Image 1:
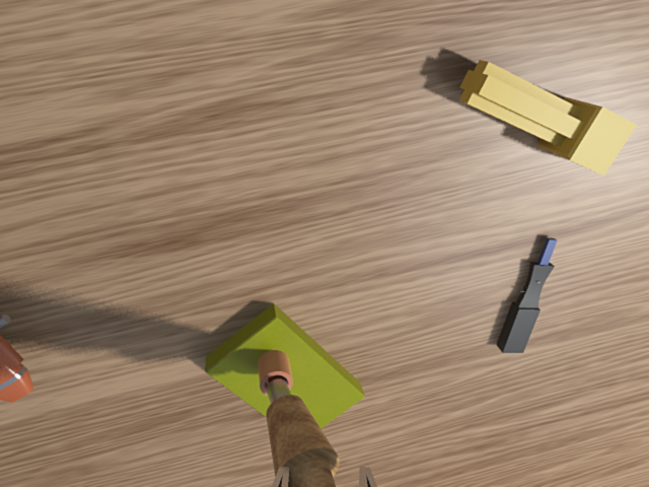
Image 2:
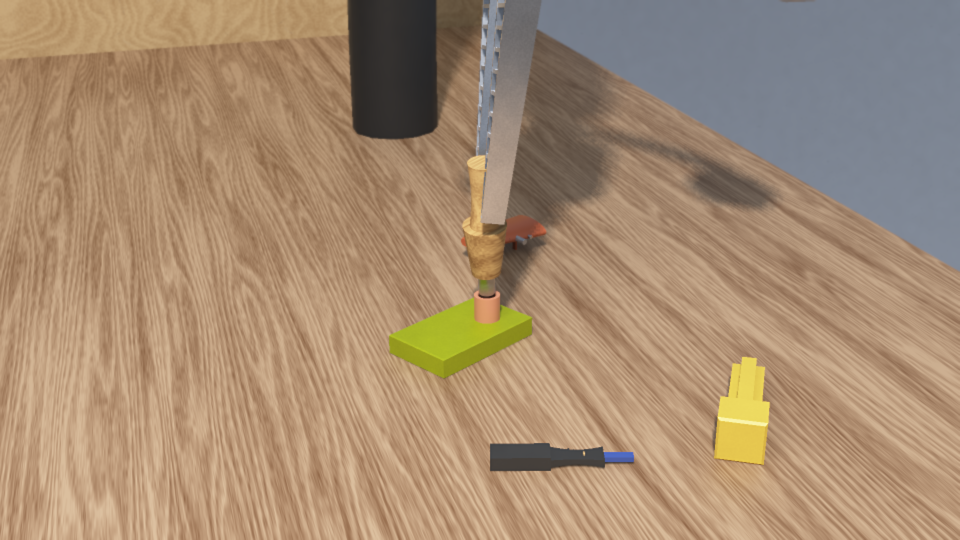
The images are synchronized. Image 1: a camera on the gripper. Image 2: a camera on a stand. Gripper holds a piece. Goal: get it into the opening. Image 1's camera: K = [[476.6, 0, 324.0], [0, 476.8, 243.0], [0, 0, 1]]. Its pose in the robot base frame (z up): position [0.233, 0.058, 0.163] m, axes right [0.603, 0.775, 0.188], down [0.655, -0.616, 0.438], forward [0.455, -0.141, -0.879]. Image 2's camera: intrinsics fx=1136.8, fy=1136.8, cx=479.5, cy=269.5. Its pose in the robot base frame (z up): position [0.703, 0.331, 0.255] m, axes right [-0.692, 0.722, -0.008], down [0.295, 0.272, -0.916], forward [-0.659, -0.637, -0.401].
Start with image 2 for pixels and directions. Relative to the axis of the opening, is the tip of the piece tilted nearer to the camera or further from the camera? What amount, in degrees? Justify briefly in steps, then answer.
If it were straight, the piece would be seen about 65° from end-on
It's seen about 56° from end-on
Its rear end leans 65 - 56 = 9° nearer to the camera, so its tip points further from the camera
So: further, 9°
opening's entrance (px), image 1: [276, 384]
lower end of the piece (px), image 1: [276, 386]
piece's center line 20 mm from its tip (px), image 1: [291, 427]
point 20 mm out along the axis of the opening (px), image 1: [282, 424]
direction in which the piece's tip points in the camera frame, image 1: [-0.35, -0.46, 0.82]
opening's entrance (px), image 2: [486, 294]
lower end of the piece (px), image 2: [486, 291]
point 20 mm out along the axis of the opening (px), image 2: [486, 256]
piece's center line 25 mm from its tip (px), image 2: [485, 248]
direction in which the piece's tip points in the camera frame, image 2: [0.03, 0.84, 0.55]
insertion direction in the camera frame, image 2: [0.01, 0.92, 0.40]
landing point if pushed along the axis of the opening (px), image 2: [486, 294]
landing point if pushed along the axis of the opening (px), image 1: [276, 384]
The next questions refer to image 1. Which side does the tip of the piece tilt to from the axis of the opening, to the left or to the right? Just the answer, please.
left
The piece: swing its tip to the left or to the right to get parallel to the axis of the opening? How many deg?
right, 9°
